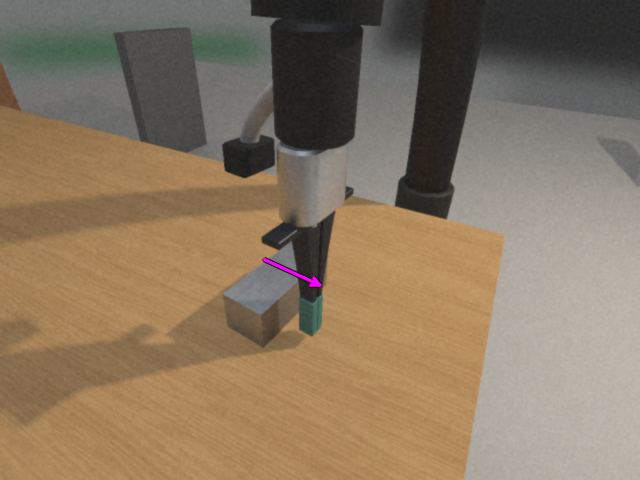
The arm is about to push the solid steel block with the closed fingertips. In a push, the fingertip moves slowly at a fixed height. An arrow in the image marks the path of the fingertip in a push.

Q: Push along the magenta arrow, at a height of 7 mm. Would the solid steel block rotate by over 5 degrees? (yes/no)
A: yes

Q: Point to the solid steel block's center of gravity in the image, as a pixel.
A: [279, 288]
